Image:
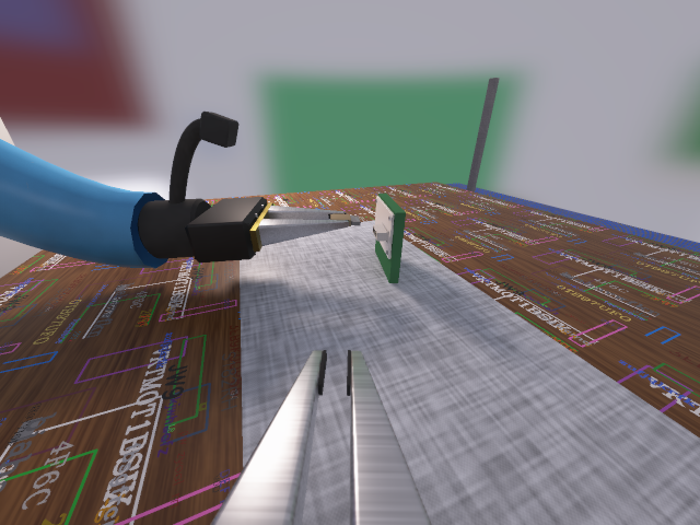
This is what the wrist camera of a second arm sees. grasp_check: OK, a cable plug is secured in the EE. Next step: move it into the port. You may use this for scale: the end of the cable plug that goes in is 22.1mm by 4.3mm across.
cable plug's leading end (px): (359, 220)
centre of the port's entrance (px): (374, 232)
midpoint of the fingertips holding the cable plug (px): (347, 218)
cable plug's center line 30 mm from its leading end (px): (332, 219)
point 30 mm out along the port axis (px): (348, 233)
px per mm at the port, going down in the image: 0.9
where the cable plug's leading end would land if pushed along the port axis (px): (374, 220)
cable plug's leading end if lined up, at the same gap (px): (359, 232)
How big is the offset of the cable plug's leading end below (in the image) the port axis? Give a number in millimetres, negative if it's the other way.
-14
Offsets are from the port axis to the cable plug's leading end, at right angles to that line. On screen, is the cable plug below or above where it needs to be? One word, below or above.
above
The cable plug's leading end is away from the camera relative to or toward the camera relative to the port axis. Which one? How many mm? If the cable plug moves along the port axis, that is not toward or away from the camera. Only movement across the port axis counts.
Hard to tell from this view: probably between 23 mm toward and 4 mm away. I'd look again from closer, or from another side.
